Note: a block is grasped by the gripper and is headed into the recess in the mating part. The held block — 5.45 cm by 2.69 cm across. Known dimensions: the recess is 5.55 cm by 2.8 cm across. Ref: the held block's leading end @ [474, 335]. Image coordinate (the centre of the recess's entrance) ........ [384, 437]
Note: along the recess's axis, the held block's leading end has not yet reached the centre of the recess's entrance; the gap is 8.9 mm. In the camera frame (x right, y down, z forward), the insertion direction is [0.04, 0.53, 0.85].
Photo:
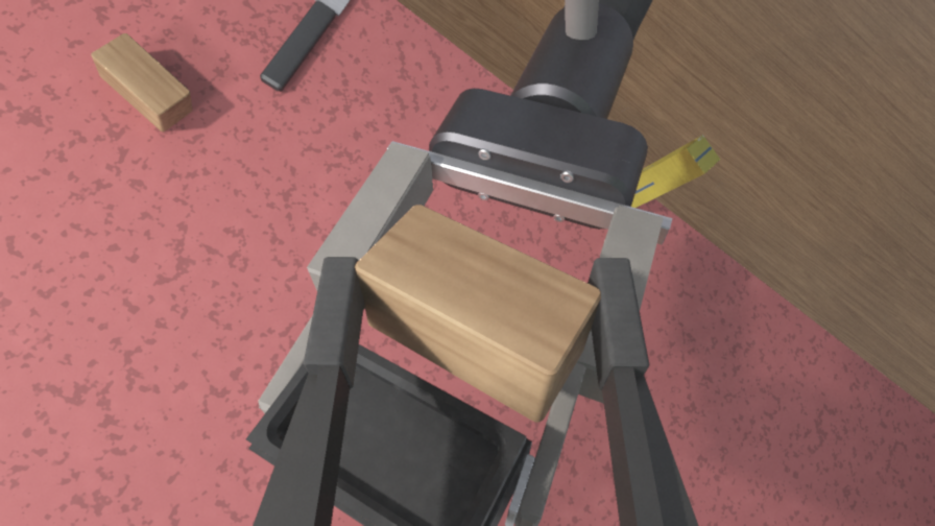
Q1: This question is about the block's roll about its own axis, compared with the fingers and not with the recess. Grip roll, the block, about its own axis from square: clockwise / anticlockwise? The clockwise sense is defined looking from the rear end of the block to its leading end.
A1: clockwise
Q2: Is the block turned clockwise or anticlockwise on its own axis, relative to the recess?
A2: clockwise
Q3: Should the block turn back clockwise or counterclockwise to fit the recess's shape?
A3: counterclockwise
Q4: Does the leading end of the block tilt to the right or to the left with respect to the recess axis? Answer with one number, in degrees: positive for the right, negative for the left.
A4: -5.3
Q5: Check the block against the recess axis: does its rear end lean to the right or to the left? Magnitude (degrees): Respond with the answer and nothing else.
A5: right, 5.3°
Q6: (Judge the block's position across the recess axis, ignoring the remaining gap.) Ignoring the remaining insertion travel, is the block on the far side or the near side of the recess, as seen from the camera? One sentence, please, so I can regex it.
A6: It is on the far side.
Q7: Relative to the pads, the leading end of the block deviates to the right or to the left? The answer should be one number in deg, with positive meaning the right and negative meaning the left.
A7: -1.2
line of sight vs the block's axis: 32.1°
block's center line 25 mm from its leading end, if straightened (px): [471, 290]
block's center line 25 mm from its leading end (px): [476, 278]
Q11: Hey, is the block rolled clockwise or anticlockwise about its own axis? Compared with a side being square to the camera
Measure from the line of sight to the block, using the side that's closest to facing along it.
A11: clockwise
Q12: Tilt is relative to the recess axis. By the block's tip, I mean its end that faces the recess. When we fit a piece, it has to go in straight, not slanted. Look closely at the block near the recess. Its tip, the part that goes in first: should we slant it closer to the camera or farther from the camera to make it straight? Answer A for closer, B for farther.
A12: B
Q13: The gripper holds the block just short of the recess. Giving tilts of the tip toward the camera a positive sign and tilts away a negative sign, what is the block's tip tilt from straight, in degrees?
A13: +6.3°
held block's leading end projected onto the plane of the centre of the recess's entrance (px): [475, 348]
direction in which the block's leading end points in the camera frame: [-0.01, 0.64, 0.77]
